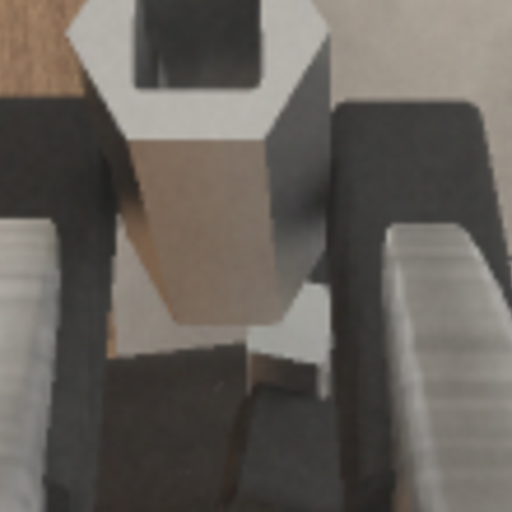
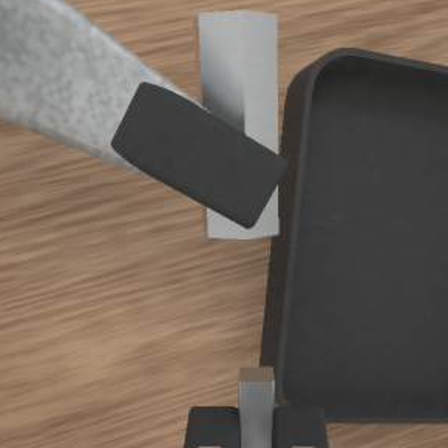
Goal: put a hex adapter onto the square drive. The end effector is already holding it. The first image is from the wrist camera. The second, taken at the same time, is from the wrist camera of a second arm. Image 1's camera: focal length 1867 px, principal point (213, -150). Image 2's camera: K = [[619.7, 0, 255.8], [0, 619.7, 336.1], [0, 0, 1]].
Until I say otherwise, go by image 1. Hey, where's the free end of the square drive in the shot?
(291, 318)

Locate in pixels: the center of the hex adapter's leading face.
(229, 238)

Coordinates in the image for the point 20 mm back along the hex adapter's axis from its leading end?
(212, 128)

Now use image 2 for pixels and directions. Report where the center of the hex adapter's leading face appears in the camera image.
(240, 233)

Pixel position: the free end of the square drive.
(256, 374)

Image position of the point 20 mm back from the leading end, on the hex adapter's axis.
(236, 111)

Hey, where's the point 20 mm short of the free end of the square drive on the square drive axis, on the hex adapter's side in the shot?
(256, 267)

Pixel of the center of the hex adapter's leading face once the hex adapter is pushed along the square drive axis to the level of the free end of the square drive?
(241, 365)

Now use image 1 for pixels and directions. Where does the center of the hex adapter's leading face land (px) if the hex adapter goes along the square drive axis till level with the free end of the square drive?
(235, 342)

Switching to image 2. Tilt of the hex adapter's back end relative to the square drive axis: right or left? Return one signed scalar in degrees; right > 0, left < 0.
-1

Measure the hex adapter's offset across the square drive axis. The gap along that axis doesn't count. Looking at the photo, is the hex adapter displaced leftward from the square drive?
Yes

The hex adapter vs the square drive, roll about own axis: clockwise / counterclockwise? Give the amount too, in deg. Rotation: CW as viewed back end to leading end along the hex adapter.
12° counterclockwise

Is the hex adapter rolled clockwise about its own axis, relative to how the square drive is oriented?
no

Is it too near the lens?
No

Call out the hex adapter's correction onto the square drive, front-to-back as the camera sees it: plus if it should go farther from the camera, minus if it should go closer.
-4.1 mm

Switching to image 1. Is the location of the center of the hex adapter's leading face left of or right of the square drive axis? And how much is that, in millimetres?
4.5 mm left

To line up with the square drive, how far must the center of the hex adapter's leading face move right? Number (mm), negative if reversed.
+4.5
